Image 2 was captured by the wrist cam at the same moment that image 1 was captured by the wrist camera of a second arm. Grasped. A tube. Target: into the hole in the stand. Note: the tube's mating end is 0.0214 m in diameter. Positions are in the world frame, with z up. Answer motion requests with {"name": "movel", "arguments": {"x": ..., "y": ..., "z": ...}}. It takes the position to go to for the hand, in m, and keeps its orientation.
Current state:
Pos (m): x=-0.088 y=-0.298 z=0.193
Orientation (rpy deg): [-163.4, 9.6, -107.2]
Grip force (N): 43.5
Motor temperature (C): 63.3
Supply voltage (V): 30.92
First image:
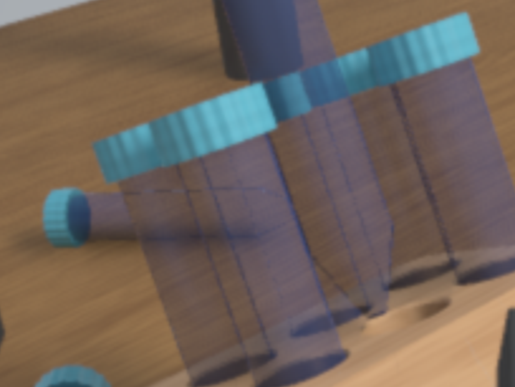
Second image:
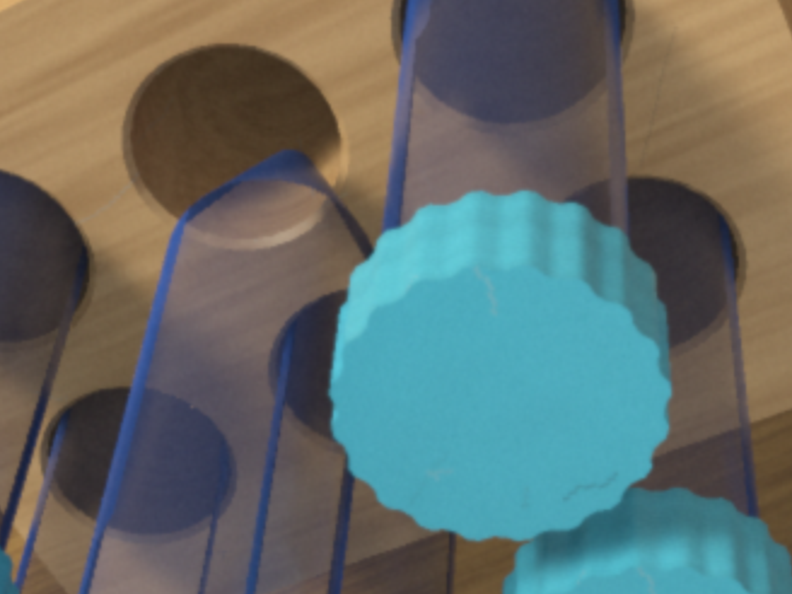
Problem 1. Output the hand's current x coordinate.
-0.088 m

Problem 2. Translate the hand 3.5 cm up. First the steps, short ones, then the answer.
Now at x=-0.088 y=-0.298 z=0.193
Move by x=0.000 y=0.000 z=0.035
x: -0.088 + 0.000 = -0.088
y: -0.298 + 0.000 = -0.298
z: 0.193 + 0.035 = 0.228
Final answer: {"name": "movel", "arguments": {"x": -0.088, "y": -0.298, "z": 0.228}}
